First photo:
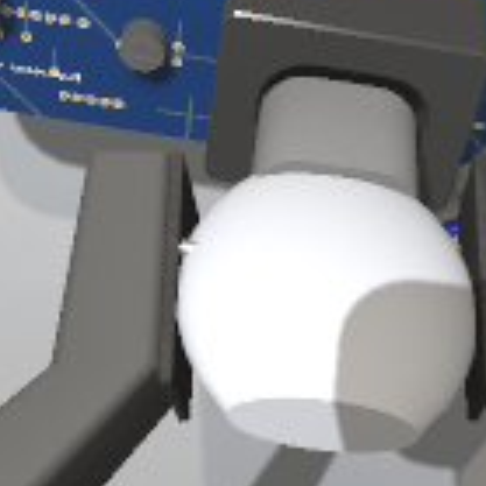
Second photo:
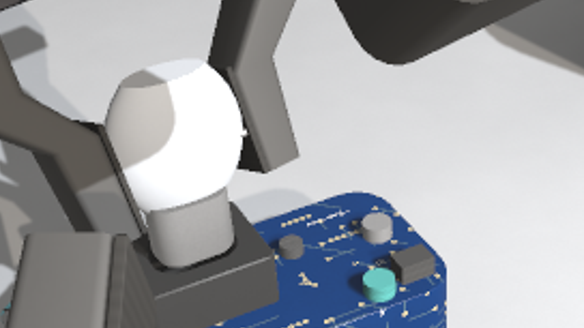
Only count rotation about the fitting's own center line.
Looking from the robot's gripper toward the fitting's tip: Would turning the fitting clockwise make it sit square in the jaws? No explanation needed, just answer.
no
